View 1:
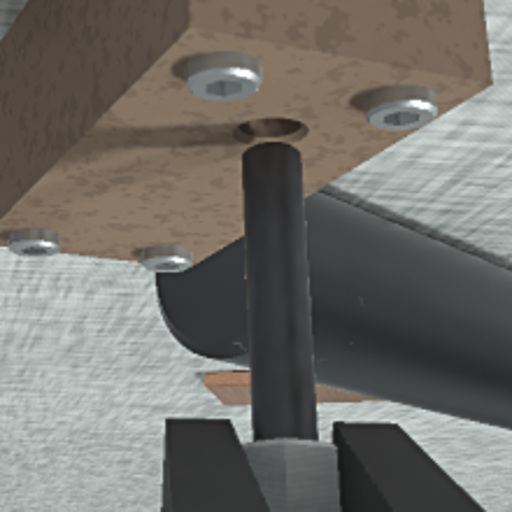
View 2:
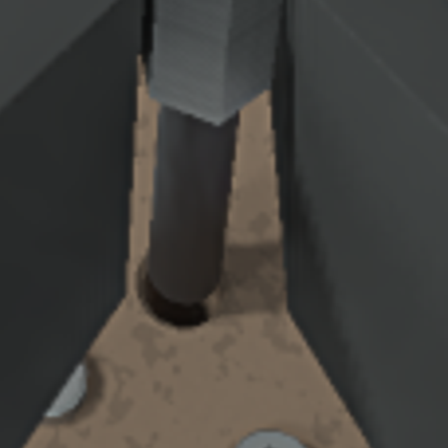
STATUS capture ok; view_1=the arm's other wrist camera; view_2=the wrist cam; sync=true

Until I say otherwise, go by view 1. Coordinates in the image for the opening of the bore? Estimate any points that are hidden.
[270, 132]

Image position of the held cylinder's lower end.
[271, 152]

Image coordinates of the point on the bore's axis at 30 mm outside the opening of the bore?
[285, 466]

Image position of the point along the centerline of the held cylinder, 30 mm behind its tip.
[287, 488]

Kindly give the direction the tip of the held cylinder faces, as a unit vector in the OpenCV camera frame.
[0.01, -0.91, 0.41]

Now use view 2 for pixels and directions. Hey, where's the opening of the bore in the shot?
[182, 285]

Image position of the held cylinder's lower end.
[184, 270]

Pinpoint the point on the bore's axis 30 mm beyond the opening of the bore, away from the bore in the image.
[203, 38]

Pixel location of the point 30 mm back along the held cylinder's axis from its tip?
[206, 34]

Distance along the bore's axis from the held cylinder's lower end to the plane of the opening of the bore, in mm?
1.9 mm

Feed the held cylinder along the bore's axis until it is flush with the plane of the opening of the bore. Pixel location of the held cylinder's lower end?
[182, 284]

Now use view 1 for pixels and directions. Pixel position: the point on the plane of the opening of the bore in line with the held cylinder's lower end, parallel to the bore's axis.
[270, 132]

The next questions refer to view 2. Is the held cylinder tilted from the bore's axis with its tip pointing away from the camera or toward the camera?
Away

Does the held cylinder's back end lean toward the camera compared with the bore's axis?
Yes

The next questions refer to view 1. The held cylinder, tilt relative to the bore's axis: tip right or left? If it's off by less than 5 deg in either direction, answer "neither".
neither
